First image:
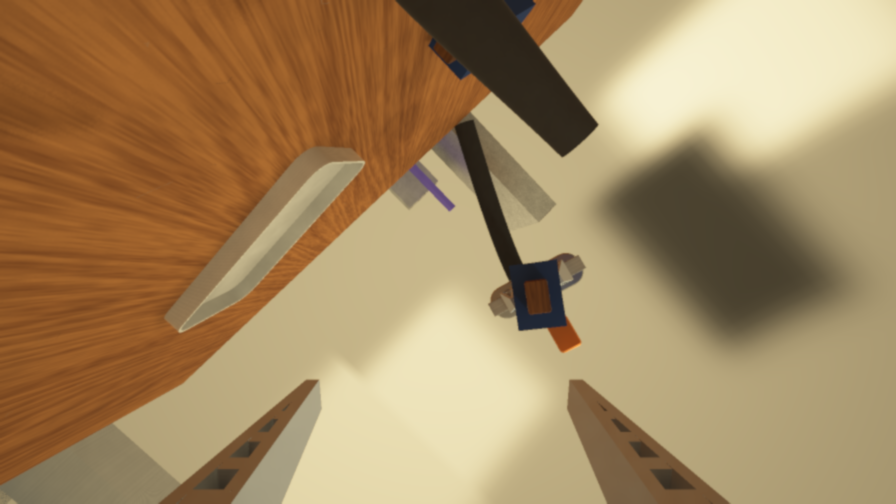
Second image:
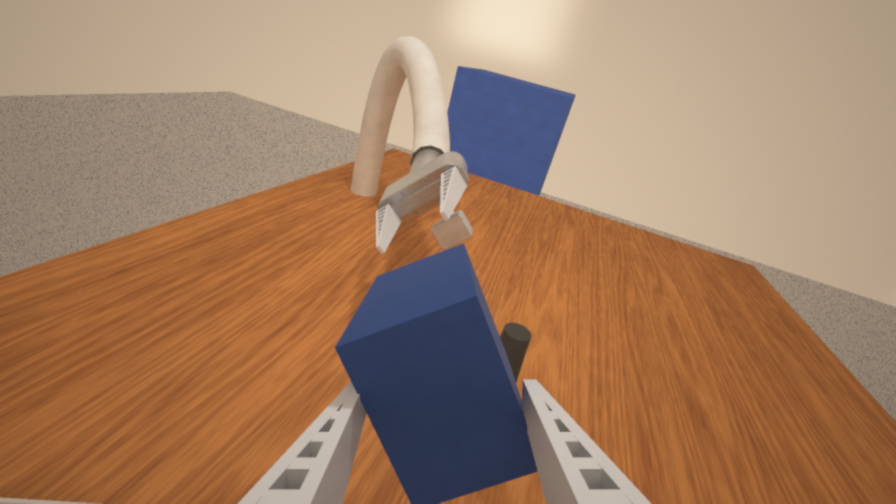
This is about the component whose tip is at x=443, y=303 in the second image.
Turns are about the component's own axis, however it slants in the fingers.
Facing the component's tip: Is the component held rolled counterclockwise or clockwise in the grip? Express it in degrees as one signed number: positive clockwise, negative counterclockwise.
21

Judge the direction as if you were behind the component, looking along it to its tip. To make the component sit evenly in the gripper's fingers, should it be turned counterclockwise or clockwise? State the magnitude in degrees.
clockwise, 21°

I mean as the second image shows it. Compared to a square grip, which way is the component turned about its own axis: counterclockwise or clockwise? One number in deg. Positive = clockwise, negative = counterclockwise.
-21

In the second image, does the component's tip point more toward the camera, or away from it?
away
